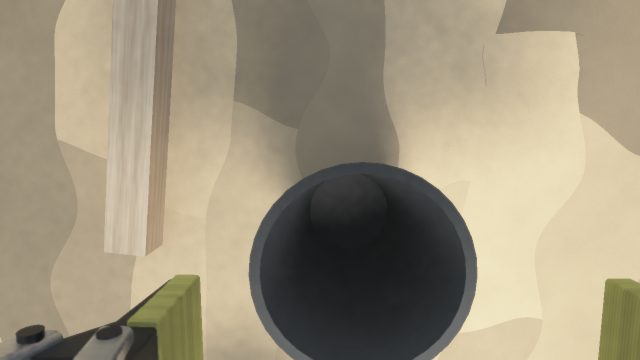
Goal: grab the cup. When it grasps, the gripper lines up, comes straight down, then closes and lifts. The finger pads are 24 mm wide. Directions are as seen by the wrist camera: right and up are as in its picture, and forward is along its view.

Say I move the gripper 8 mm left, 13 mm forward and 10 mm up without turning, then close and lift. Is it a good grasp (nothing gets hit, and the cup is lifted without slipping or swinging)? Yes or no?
No

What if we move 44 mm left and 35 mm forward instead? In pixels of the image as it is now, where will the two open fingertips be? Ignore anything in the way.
[107, 287] and [407, 290]

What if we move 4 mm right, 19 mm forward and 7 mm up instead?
[233, 277] and [571, 280]
